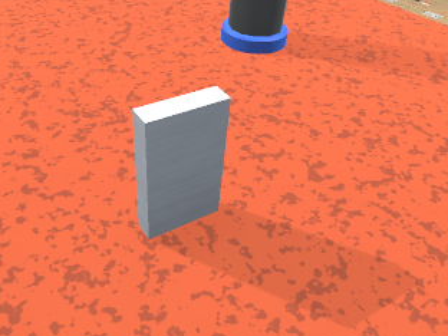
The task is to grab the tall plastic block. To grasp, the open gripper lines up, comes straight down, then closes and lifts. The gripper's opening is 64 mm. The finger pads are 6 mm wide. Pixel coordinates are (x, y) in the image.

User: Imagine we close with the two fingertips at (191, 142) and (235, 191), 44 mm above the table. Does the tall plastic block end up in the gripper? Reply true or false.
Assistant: true
